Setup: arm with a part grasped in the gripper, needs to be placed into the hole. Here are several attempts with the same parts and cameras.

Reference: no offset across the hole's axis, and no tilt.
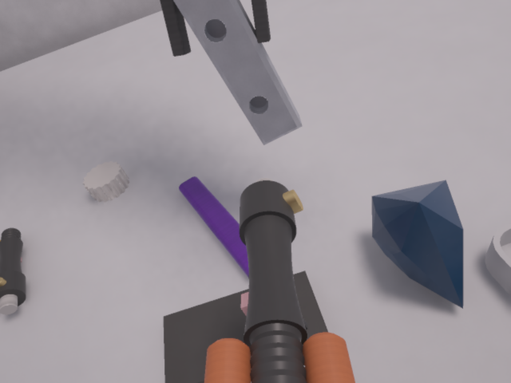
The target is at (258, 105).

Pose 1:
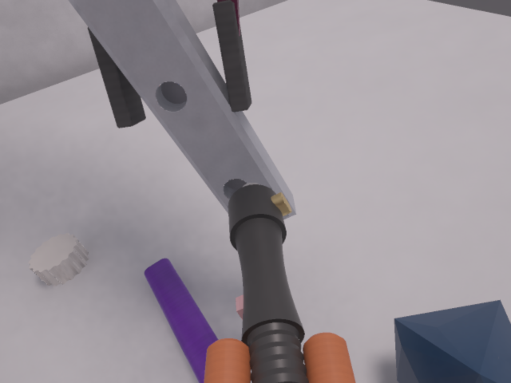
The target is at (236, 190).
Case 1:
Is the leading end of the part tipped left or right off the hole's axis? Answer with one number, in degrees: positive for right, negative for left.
-5

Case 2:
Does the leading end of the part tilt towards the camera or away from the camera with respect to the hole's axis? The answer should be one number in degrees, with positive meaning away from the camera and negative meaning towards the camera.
-2

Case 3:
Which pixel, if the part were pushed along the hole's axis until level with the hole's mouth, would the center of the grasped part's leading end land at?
(251, 182)

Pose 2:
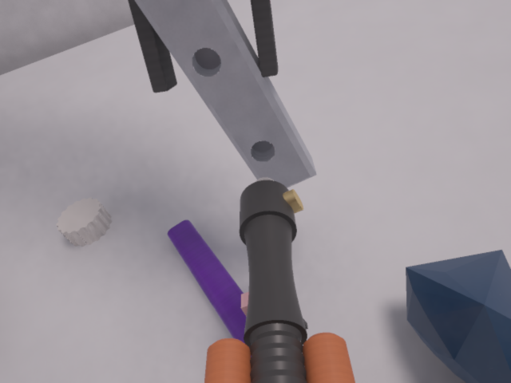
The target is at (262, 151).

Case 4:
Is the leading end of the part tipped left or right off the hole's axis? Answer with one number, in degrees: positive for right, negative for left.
0

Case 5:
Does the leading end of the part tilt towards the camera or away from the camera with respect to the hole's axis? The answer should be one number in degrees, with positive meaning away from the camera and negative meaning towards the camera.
0

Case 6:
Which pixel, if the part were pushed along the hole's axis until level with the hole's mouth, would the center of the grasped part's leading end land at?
(262, 152)

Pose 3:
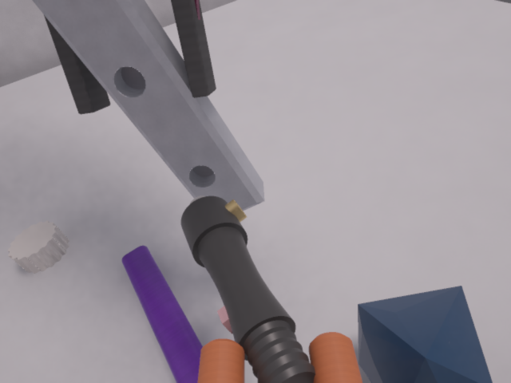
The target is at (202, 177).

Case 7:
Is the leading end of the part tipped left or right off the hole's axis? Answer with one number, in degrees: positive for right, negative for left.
-21

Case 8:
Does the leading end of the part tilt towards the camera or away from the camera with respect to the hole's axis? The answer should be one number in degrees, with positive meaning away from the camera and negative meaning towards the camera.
7

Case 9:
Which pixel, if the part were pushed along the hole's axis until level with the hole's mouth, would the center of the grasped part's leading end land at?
(204, 185)

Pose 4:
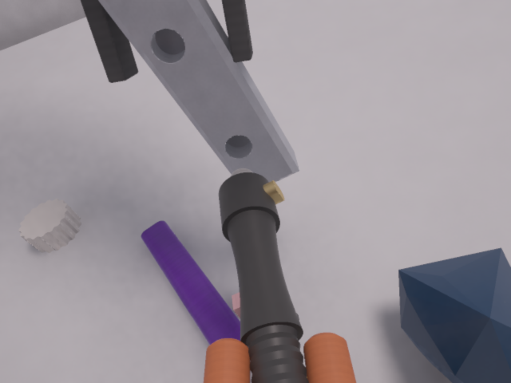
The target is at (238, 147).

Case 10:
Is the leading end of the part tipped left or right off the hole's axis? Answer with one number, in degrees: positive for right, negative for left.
-4

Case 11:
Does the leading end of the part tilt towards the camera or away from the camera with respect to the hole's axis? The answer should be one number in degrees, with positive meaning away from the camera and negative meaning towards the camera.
-3

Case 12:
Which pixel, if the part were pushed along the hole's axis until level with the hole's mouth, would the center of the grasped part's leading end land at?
(240, 158)

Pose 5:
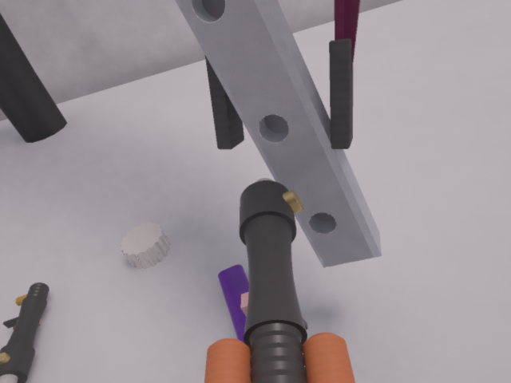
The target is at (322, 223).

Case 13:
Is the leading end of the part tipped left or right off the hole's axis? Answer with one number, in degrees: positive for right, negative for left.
-15

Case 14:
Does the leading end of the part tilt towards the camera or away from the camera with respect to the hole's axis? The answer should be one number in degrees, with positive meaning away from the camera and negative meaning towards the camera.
-1

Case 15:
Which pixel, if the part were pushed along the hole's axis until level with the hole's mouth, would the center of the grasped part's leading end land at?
(266, 183)

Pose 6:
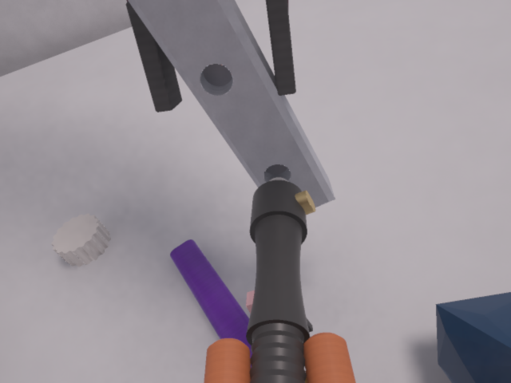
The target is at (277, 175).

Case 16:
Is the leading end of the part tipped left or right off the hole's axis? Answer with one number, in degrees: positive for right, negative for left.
4

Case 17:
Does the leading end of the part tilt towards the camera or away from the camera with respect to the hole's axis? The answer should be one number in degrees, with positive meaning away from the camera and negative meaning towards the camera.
1

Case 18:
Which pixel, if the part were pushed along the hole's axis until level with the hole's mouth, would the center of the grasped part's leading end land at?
(277, 177)

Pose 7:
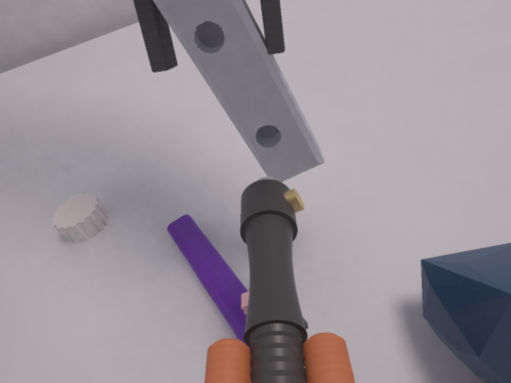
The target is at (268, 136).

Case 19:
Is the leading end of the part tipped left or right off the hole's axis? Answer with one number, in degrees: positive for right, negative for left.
0

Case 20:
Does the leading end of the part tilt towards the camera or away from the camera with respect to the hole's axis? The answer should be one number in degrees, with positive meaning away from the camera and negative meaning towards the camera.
-1

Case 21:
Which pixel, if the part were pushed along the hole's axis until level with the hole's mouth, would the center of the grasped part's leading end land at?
(263, 157)
